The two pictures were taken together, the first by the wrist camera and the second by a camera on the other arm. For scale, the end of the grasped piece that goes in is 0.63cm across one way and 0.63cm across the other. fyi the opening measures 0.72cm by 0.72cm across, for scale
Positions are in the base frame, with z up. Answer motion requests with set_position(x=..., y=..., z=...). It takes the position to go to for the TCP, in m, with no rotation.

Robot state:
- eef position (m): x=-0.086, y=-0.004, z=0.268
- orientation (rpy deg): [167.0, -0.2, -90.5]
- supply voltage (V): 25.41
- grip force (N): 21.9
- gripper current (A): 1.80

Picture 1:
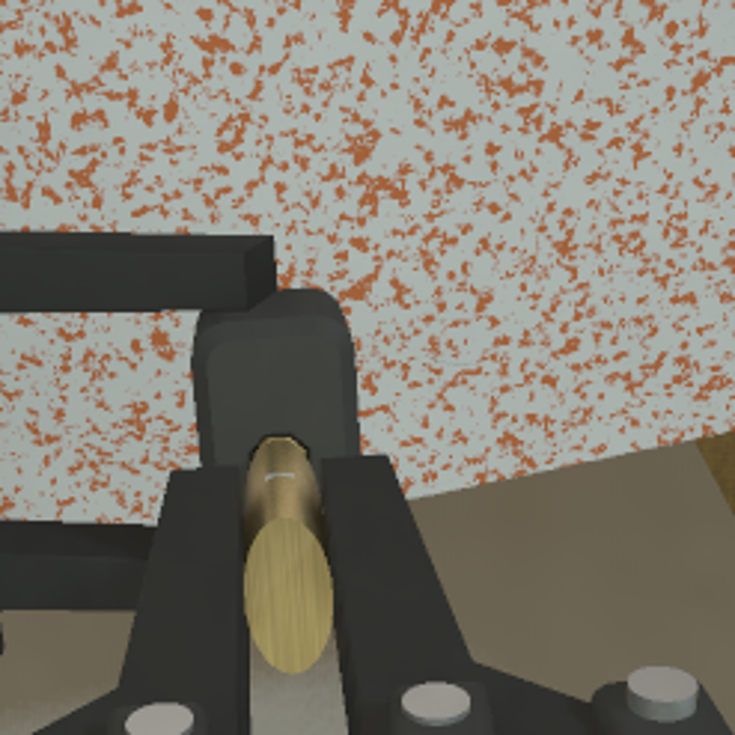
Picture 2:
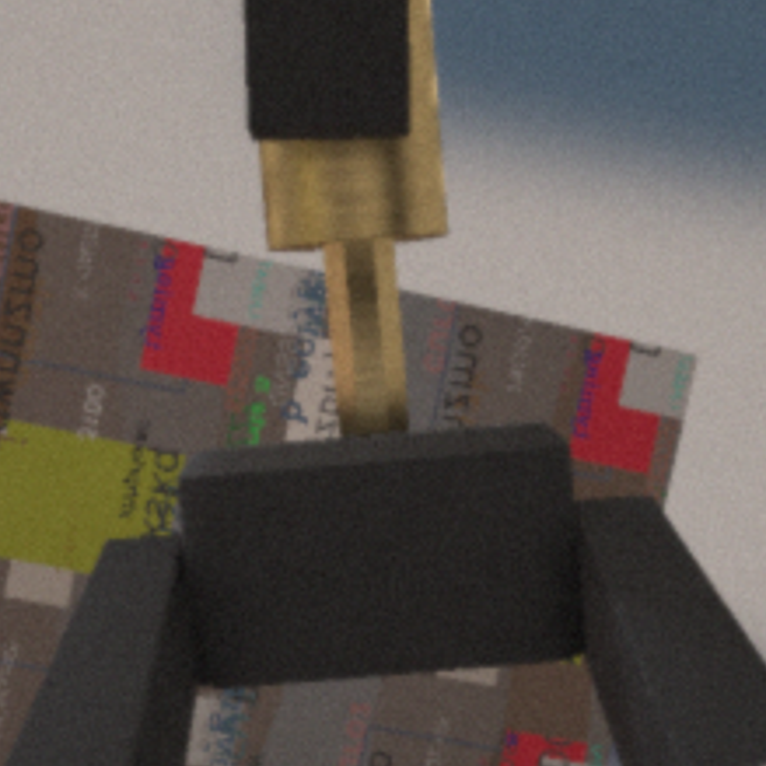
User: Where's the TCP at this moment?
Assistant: x=-0.086, y=-0.004, z=0.268
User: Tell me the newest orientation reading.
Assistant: [167.0, -0.2, -90.5]
